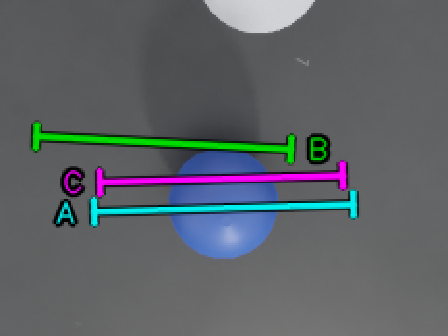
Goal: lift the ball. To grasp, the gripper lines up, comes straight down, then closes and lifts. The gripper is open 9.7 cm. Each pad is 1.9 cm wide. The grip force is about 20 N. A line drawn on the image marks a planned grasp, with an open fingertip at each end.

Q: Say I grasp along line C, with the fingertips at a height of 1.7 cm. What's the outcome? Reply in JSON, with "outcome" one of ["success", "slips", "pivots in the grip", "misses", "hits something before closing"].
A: {"outcome": "success"}
